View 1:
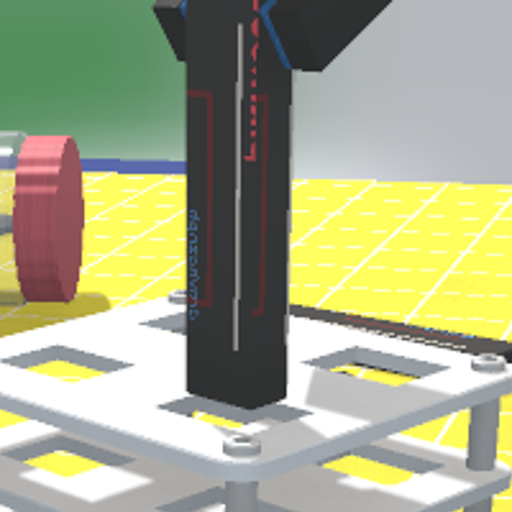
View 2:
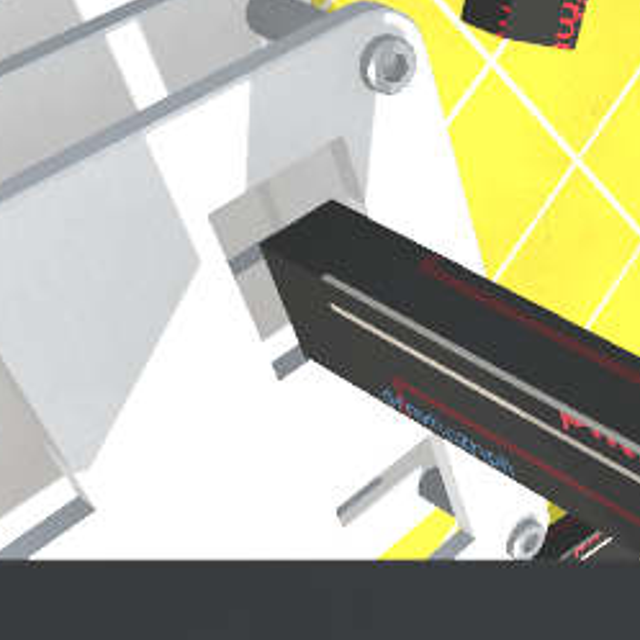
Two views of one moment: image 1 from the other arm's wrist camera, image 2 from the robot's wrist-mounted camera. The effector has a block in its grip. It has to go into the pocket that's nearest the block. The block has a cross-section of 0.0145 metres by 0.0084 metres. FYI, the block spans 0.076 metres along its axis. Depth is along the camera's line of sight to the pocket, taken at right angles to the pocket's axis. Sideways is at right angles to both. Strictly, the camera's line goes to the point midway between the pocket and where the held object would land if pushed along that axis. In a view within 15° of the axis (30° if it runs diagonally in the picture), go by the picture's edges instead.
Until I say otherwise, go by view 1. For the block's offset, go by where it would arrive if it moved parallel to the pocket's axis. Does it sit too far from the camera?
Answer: Yes.
